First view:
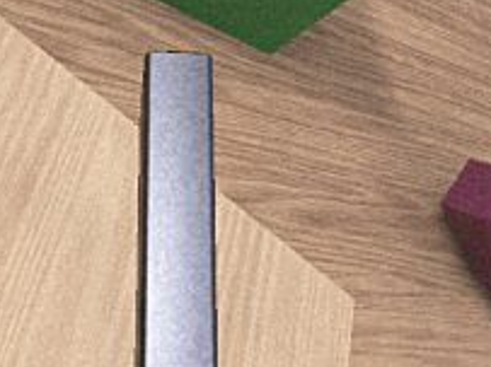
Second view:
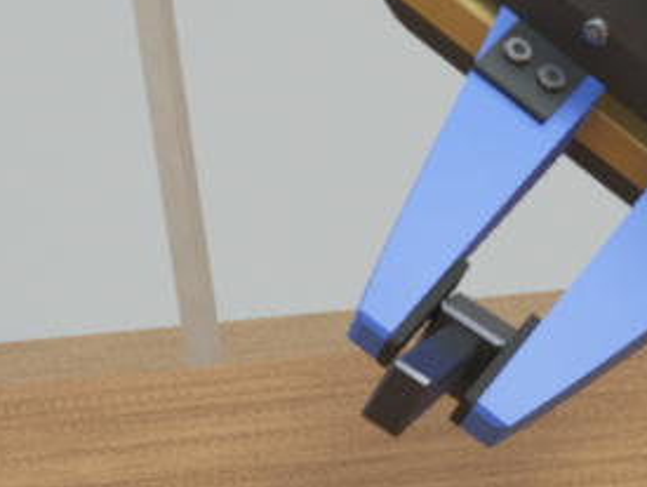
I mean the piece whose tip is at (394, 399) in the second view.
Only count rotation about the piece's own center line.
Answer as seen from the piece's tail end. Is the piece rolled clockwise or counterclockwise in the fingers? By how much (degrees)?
clockwise, 5°
